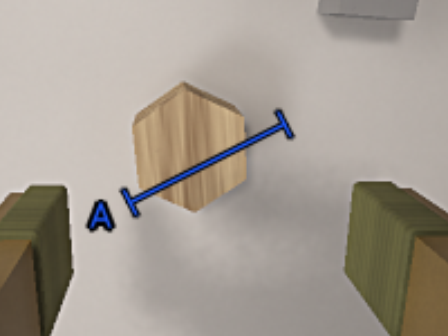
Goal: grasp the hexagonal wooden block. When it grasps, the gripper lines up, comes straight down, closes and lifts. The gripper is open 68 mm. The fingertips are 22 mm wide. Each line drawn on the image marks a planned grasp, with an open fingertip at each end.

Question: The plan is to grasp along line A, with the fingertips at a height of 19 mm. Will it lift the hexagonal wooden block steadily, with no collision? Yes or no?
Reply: Yes
